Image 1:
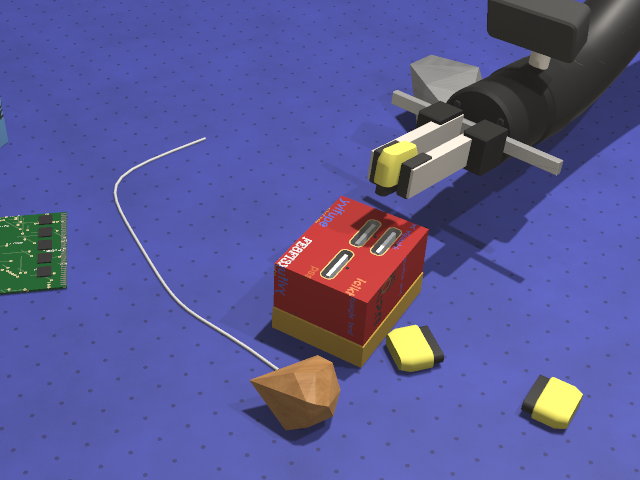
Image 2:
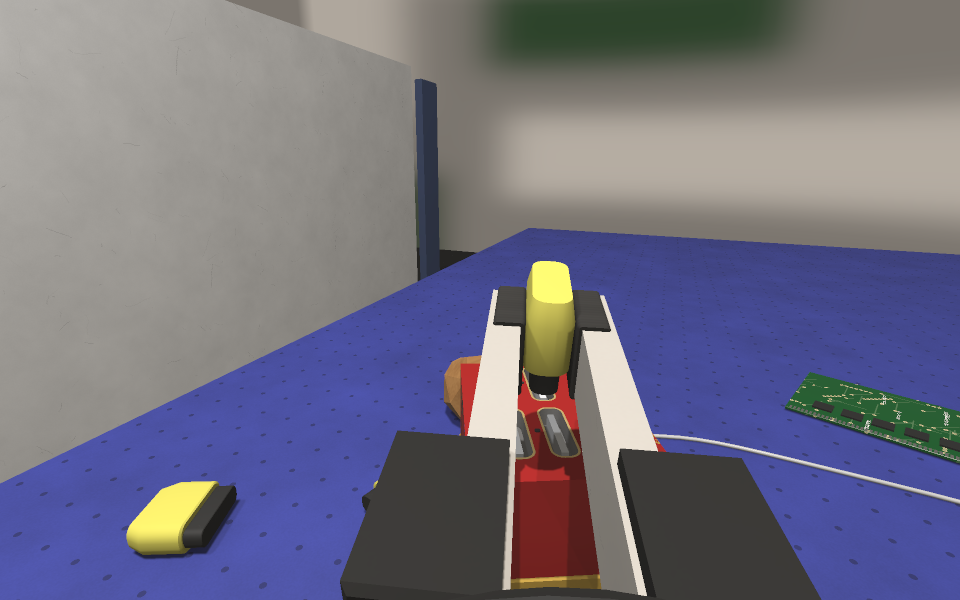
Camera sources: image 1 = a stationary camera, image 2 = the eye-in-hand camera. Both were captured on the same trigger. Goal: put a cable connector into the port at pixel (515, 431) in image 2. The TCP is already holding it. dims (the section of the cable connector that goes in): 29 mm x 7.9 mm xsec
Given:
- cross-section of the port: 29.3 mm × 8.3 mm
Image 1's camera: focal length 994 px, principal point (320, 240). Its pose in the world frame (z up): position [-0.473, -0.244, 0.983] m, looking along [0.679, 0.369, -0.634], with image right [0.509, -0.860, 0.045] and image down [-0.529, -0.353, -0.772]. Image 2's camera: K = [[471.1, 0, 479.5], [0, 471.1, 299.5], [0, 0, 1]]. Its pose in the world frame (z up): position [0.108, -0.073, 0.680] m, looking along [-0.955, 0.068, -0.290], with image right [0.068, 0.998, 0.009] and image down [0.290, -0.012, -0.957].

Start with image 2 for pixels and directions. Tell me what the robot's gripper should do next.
Tilt the cable connector's rear end 2° left and 11° farther from the camera, pivoting on its bottom. Roll it 9° counterclockwise, as seen from its rear end. Move the cable connector 8 mm left and 11 mm farther from the camera. Then push it straight in.
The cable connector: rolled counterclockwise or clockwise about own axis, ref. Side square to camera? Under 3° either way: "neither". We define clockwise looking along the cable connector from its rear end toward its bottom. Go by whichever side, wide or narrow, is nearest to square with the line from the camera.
counterclockwise
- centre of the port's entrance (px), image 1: (386, 241)
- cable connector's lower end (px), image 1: (391, 188)
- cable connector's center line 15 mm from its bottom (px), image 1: (396, 166)
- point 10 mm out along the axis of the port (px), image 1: (387, 228)
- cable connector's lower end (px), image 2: (542, 364)
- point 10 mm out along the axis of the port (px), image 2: (515, 405)
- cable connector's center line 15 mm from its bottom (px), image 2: (547, 320)
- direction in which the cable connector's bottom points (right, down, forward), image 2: [-0.02, 0.88, 0.47]
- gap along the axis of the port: 31 mm
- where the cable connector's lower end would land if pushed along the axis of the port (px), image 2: (538, 452)
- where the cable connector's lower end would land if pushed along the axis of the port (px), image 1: (387, 227)
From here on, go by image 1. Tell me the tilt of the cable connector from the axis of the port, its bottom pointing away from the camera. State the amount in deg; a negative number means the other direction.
-11
